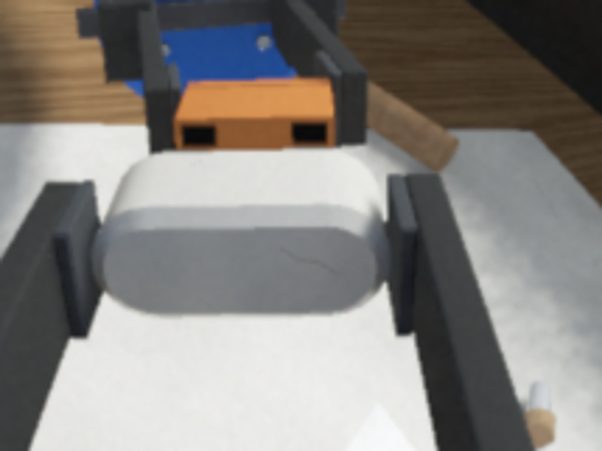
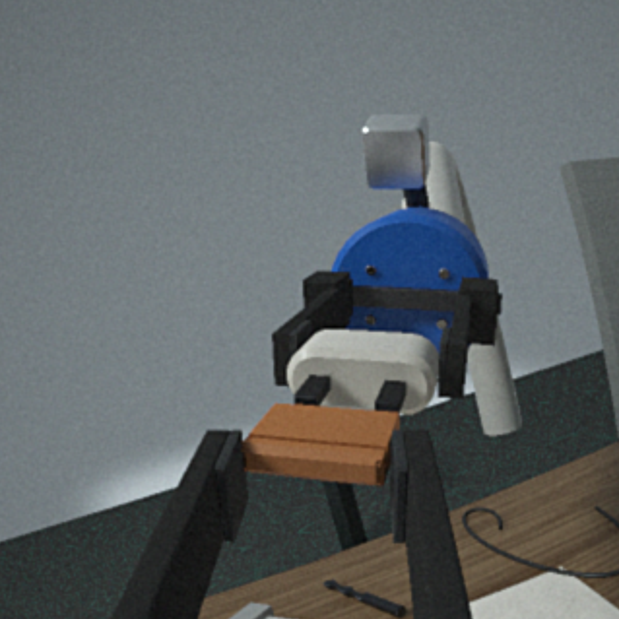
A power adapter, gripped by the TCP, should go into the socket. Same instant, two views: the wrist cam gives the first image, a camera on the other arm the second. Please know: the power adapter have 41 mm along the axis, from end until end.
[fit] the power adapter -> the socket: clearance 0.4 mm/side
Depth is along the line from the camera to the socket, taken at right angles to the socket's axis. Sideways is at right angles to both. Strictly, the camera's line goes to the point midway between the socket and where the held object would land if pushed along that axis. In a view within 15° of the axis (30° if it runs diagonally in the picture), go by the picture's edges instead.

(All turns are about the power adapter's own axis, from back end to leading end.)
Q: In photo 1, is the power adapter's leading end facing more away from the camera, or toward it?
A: away
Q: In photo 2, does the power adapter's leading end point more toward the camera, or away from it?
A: toward
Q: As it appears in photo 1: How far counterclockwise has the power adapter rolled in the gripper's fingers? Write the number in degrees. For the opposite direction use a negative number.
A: 0
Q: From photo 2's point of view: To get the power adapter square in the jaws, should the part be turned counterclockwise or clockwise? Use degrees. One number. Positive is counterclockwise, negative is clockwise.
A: 0
